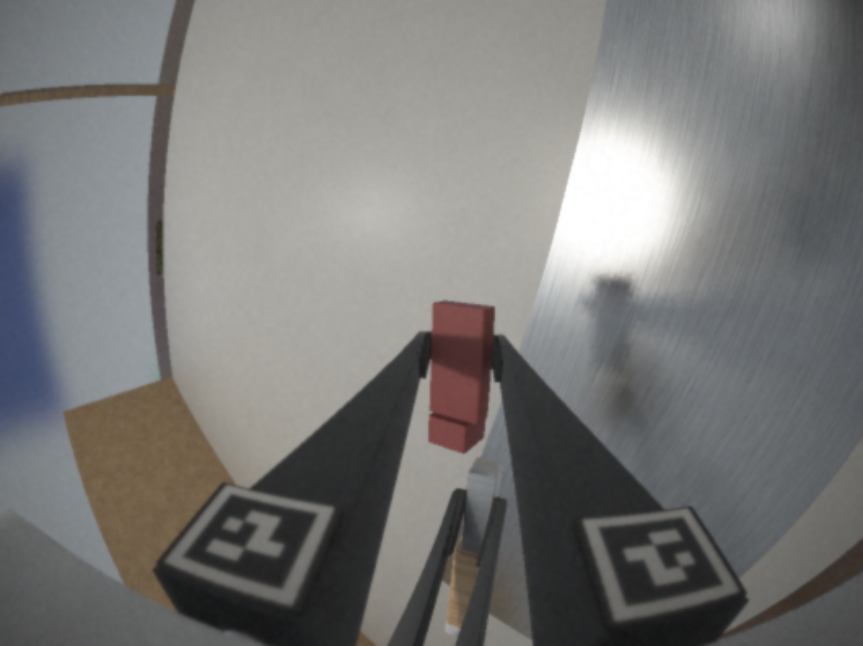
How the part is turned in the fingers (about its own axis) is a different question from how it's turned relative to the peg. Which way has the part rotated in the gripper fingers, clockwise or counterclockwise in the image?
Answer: Clockwise

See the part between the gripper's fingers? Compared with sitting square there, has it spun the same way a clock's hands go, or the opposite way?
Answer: It has spun the same way as a clock's hands, by 29°.

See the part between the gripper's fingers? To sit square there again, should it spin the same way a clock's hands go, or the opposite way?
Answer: It should spin the opposite way to a clock's hands, by 29°.

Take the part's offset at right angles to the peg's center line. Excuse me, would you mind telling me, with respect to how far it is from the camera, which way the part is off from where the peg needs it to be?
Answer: Too far from the camera

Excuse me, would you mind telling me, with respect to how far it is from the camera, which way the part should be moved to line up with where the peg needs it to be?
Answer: Nearer the camera

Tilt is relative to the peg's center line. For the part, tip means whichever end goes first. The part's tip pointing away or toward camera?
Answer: toward

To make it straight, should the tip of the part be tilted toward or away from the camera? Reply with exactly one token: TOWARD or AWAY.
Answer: AWAY

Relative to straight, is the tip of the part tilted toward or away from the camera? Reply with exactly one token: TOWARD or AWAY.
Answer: TOWARD

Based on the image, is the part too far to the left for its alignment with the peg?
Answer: Yes

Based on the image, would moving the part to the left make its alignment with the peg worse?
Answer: Yes

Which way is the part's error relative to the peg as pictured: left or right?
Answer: Left

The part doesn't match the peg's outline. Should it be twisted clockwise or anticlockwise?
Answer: anticlockwise

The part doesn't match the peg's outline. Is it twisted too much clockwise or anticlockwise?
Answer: clockwise
